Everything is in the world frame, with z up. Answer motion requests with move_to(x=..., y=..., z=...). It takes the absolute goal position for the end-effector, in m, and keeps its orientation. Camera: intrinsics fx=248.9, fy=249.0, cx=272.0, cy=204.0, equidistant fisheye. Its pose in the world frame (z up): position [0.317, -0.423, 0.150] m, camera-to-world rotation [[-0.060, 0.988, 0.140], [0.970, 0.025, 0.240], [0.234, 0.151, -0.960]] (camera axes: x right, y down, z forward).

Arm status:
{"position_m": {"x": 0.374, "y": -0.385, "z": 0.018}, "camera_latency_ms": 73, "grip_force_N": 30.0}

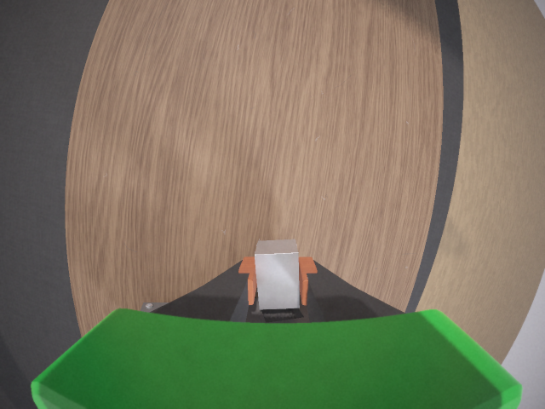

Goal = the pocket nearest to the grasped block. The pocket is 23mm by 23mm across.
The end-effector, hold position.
move_to(x=0.374, y=-0.385, z=0.018)

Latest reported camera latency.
73 ms
